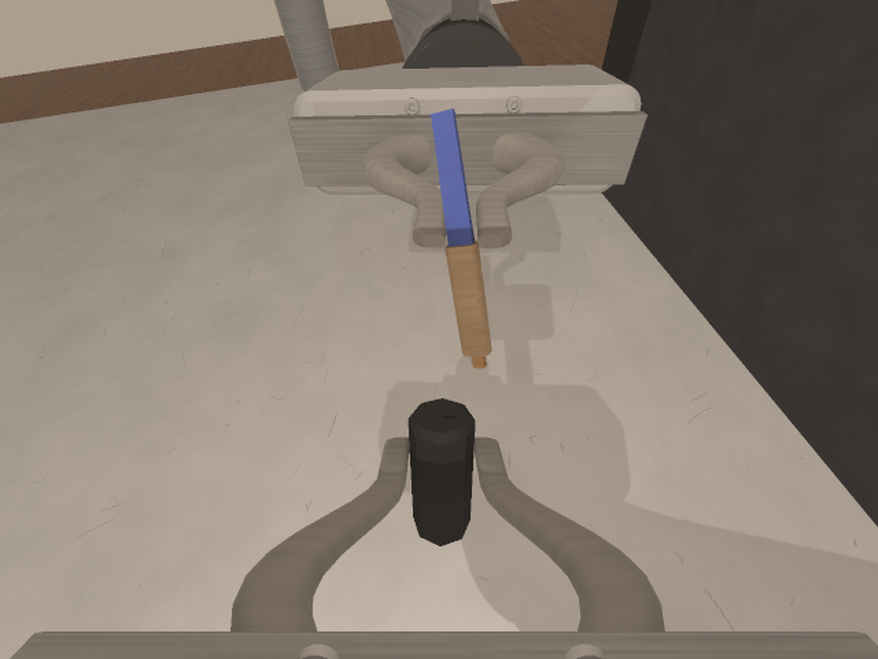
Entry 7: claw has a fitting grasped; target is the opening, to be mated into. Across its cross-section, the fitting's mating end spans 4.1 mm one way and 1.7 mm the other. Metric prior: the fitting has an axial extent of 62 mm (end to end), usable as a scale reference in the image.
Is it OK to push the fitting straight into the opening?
Not yet. Tilt the fitting's rear end 10° right, pivoting on its tip. Twist it 17° counterclockwise, as seen from its rear end. Shift the fitting 8.1 mm left and 2.0 mm toward the camera. Then push it straight in.
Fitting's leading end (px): (479, 366)
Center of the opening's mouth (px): (449, 416)
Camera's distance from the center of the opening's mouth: 10.8 cm
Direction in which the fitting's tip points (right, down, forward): [0.17, 0.90, 0.41]
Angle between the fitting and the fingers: 72°
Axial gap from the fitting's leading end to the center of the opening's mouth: 16.2 mm
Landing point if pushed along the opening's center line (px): (476, 413)
